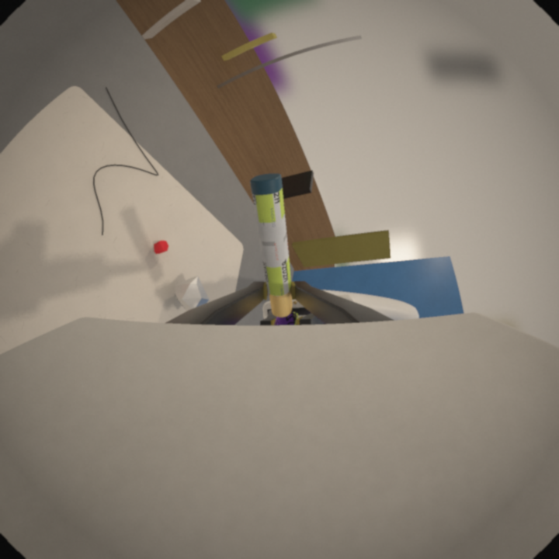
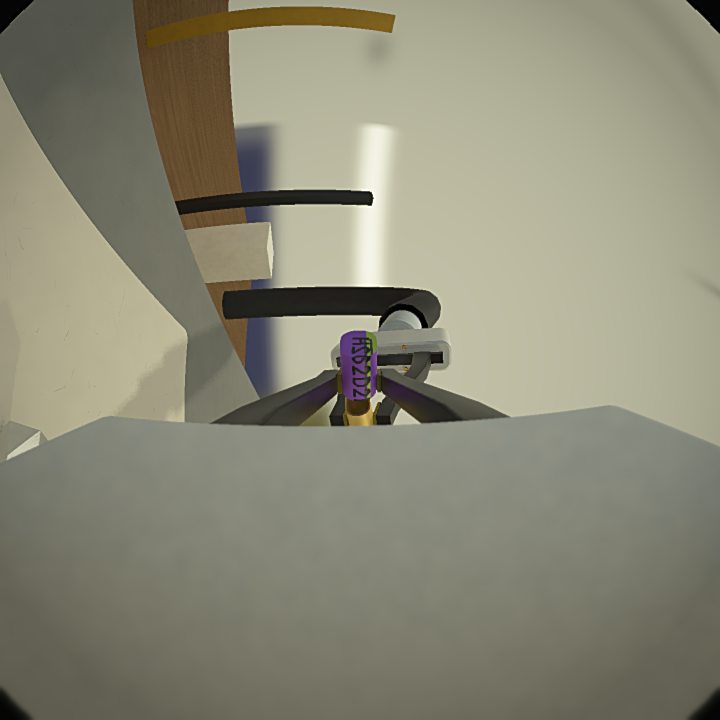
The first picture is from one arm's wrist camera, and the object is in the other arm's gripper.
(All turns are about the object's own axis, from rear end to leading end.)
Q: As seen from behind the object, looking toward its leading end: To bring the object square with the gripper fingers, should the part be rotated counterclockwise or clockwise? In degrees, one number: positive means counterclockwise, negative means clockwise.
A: 0.0
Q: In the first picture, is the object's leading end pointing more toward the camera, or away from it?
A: toward
